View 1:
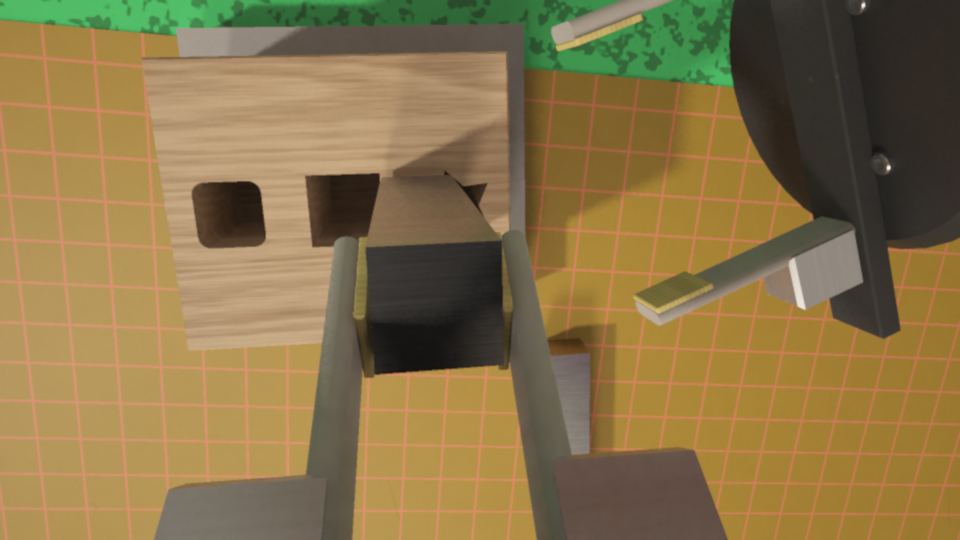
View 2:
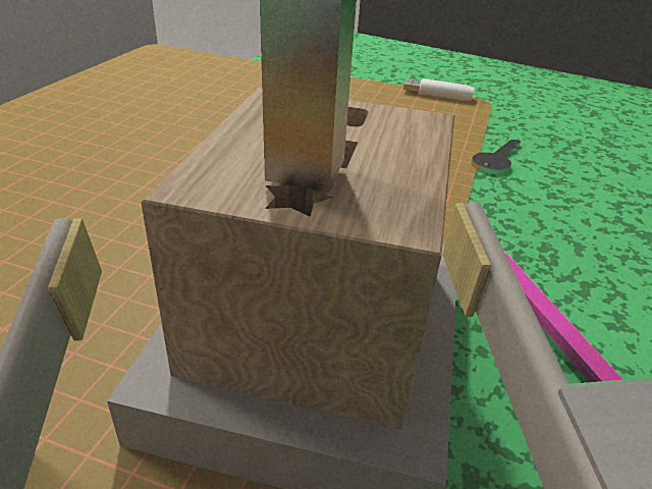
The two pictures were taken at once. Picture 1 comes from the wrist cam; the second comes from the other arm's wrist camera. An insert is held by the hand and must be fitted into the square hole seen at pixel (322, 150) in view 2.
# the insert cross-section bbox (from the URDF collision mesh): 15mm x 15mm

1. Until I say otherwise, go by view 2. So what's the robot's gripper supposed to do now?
Swing the insert's back end 2 degrees to the far side, pivoting on its tip. Move the insert 3.8 mm right and 15.5 mm to the far side. Then push it straight in.
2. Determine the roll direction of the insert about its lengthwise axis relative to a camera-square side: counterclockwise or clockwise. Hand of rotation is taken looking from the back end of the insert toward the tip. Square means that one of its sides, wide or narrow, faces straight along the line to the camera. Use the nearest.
clockwise
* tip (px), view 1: (417, 210)
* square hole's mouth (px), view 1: (345, 210)
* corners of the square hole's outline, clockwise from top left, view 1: (304, 175), (379, 172), (384, 244), (312, 247)
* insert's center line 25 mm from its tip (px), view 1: (422, 232)
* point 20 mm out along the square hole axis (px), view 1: (332, 227)
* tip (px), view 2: (305, 169)
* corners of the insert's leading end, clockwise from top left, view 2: (284, 150), (344, 159), (330, 191), (264, 180)
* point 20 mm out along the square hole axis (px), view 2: (326, 72)
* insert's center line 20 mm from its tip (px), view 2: (308, 86)
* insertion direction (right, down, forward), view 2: [-0.06, 0.81, 0.58]
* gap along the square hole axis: 2.2 mm
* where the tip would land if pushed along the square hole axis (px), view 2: (305, 178)
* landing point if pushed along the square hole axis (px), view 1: (418, 208)
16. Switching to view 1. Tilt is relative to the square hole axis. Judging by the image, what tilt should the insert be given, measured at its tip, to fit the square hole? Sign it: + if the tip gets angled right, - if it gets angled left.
2°
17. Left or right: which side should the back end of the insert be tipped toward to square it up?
Left
